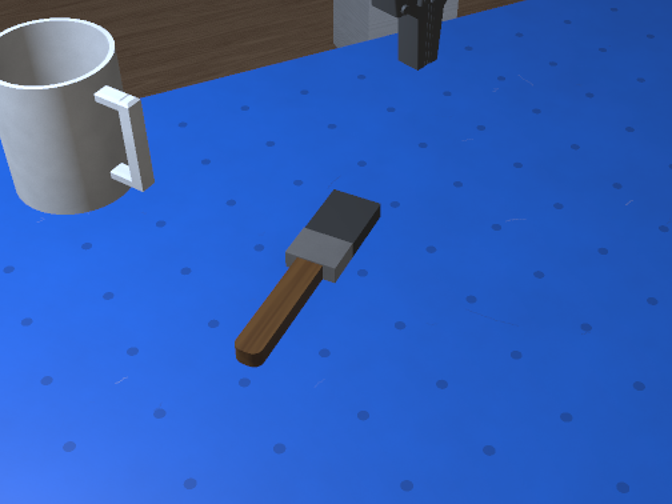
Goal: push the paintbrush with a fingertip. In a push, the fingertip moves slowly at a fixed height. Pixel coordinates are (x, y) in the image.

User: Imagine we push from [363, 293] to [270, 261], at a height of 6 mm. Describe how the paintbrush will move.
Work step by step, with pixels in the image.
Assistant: In the image, it goes mostly left.
The center of mass is at [312, 264].
The push's line passes below the center of mass.
Pushing left, below the center of mass, turns it clockwise.
Answer: It slides, and turns clockwise by about 30° (seen from above).
